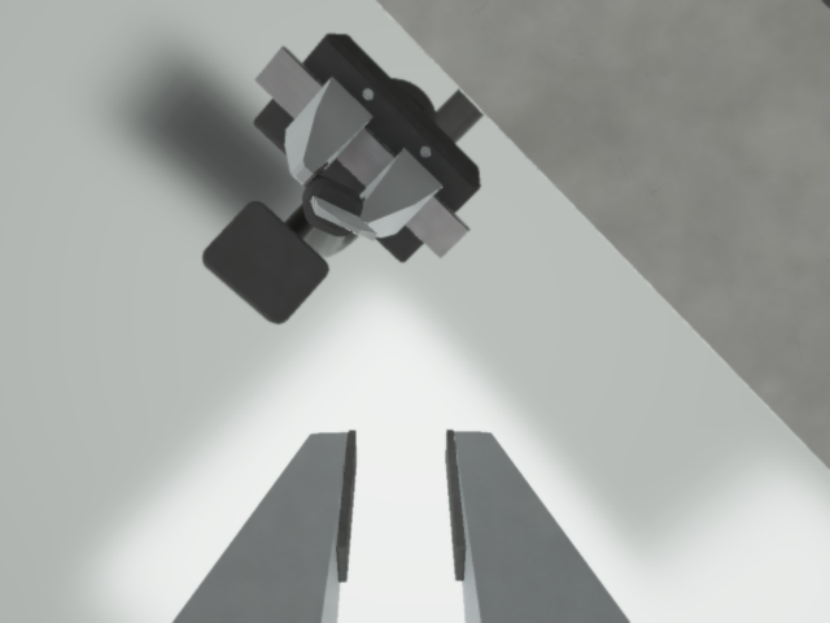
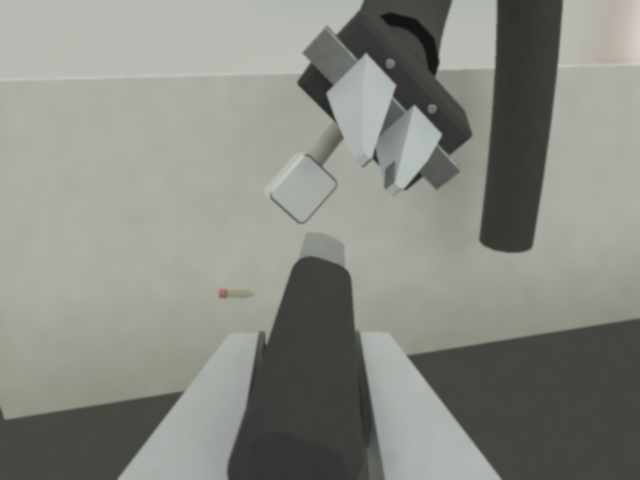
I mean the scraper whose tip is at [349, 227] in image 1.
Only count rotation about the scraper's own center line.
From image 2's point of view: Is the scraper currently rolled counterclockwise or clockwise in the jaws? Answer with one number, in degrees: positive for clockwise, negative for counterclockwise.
18
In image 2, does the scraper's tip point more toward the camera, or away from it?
away
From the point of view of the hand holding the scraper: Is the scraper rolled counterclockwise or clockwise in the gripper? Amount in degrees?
18° clockwise
